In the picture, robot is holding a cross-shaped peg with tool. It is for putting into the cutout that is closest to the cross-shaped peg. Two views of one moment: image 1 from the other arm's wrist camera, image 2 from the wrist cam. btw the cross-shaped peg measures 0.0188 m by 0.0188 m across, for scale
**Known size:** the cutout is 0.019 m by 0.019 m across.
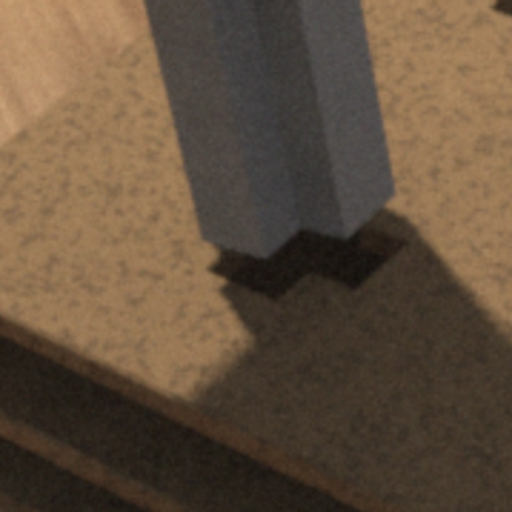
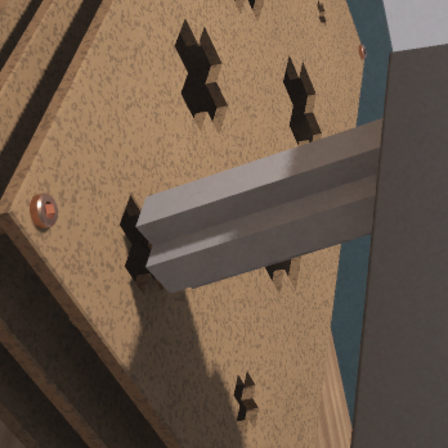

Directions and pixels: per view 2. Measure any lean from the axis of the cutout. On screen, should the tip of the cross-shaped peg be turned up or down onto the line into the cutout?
up
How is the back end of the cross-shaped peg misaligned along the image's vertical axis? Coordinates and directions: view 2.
Tilted up
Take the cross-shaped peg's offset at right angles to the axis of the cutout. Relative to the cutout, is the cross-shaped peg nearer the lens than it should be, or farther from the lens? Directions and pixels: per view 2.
Nearer
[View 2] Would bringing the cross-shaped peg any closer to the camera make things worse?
Yes
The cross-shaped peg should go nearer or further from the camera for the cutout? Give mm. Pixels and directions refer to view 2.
Further, 0.6 mm.
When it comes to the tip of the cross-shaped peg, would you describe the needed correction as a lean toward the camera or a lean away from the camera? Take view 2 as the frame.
Toward
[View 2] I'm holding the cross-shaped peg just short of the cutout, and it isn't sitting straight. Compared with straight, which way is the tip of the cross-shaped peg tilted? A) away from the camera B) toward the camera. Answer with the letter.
A
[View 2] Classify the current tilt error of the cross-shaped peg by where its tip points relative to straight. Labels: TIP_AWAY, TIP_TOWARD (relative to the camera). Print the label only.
TIP_AWAY
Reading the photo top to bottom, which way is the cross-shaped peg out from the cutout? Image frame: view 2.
Toward the bottom
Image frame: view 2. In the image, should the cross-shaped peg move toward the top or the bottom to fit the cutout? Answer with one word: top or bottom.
top
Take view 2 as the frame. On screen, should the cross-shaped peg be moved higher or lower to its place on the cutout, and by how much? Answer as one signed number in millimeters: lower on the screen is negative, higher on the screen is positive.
+0.7 mm
